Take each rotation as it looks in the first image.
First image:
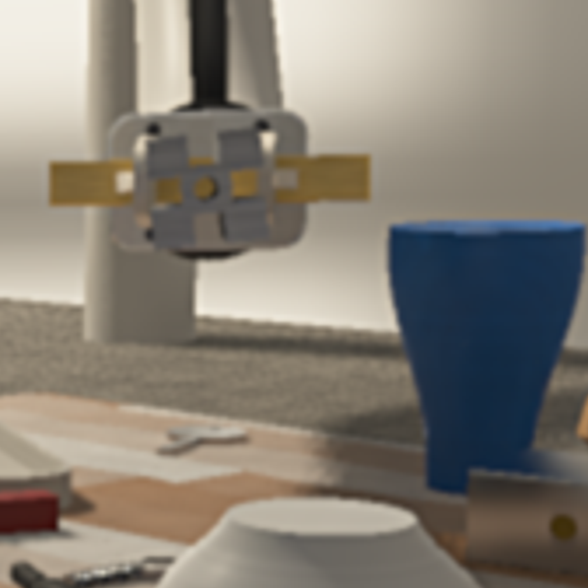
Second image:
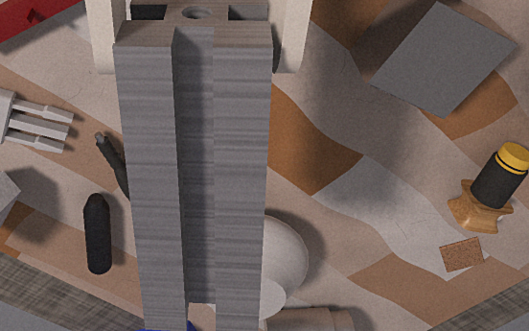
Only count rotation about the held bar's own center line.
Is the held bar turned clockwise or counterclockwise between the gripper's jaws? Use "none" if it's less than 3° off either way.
Counterclockwise
